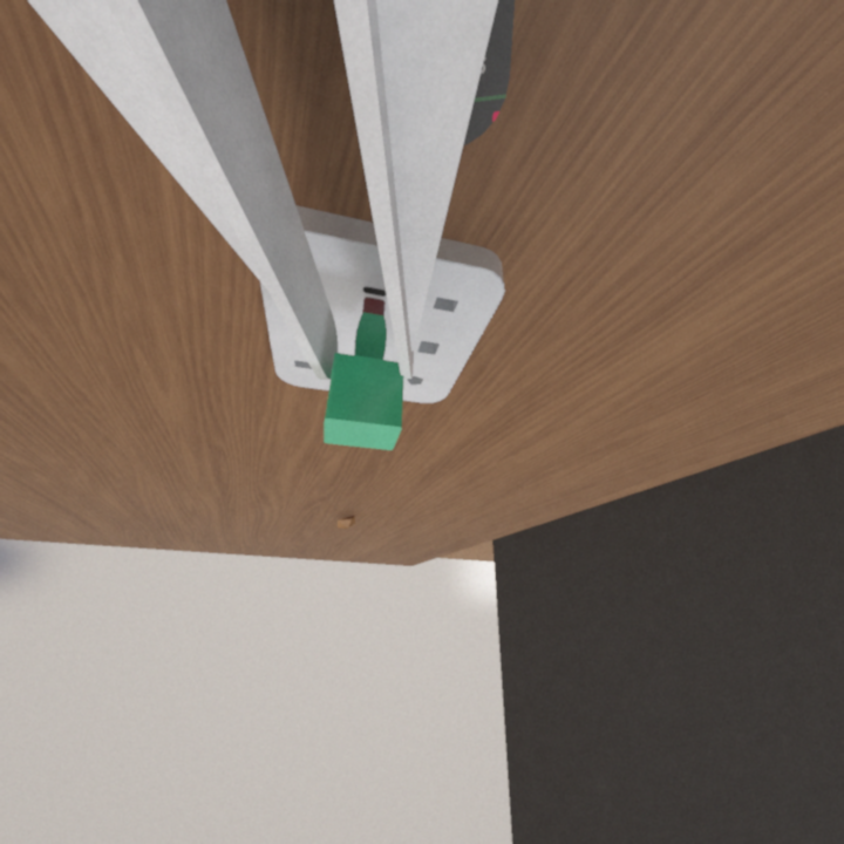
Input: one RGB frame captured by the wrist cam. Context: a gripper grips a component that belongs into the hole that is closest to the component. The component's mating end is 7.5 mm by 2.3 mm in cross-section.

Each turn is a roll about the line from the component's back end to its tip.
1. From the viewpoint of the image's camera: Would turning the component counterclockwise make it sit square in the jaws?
yes

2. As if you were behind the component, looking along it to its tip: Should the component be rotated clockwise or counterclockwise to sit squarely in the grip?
counterclockwise
